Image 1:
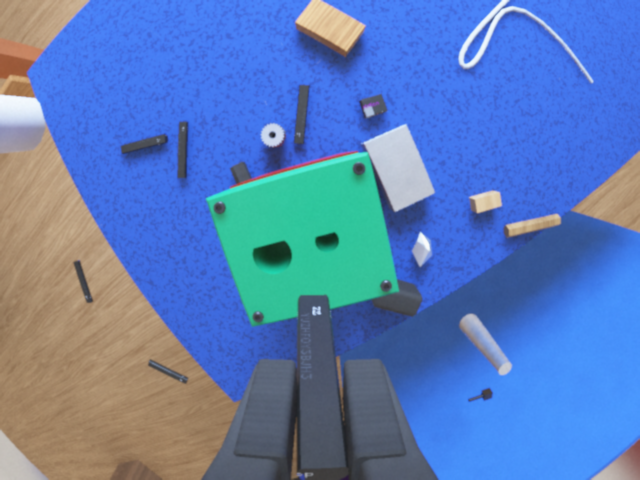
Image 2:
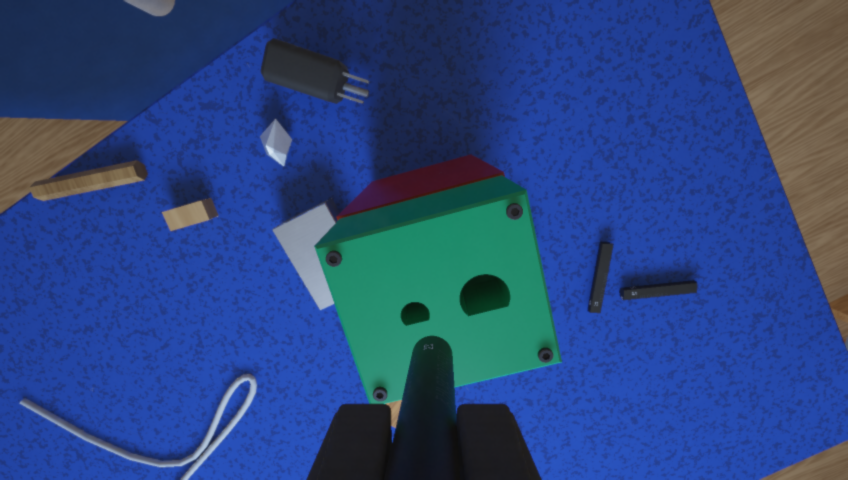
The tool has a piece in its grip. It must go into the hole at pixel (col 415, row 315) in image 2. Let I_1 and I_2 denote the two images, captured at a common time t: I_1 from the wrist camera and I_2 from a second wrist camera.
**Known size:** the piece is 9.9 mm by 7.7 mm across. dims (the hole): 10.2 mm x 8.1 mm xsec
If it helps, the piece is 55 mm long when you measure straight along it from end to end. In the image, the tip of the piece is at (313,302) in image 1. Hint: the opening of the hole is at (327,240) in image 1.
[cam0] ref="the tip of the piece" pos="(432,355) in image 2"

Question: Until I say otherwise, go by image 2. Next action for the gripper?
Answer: Tilt the piece's back end 3° right and 11° to the far side, pivoting on its leading end. Twist it 15° counterclockwise, as seen from its back end. Shift the piece 0.0049 m left and 0.0088 m to the far side. Then guide it straight in.
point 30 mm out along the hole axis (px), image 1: (328,264)
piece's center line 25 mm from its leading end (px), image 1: (316,361)
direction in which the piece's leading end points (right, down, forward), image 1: [-0.05, -0.43, 0.90]
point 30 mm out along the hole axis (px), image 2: (413,363)
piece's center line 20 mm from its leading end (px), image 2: (429,391)
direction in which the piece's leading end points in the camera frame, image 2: [0.05, -0.07, 1.00]
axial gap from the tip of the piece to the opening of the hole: 0.0407 m
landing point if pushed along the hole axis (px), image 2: (429,291)
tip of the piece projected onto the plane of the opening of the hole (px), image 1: (315,260)
